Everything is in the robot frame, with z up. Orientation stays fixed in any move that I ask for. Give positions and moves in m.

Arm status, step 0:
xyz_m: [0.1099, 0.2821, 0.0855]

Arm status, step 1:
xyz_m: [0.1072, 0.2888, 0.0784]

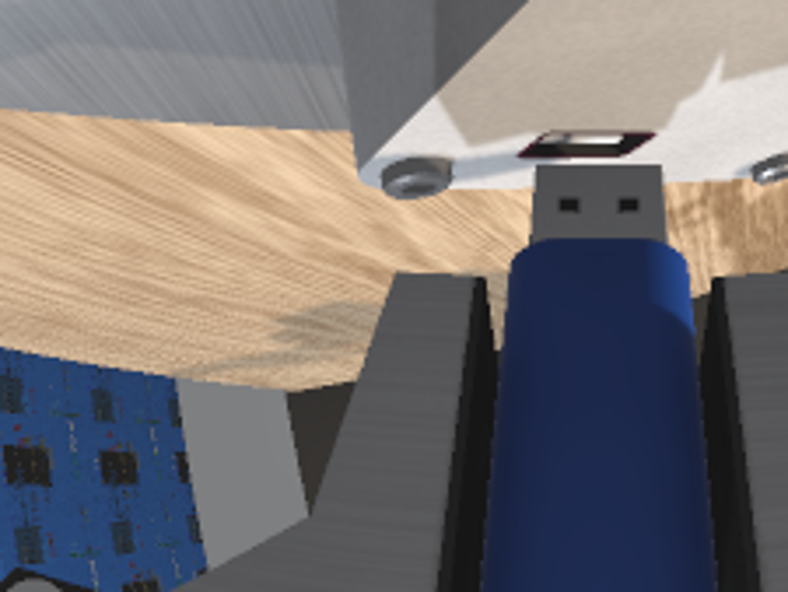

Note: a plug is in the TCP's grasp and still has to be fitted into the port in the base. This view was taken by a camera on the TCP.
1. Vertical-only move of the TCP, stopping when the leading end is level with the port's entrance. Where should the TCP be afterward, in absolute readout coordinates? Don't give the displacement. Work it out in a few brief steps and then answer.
Now at [0.1072, 0.2888, 0.0784]
Move by [0.0000, 0.0000, -0.0037]
x: 0.1072 + 0.0000 = 0.1072
y: 0.2888 + 0.0000 = 0.2888
z: 0.0784 - 0.0037 = 0.0747
So: [0.1072, 0.2888, 0.0747]
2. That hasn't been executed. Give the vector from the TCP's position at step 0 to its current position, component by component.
[-0.0027, 0.0067, -0.0071]
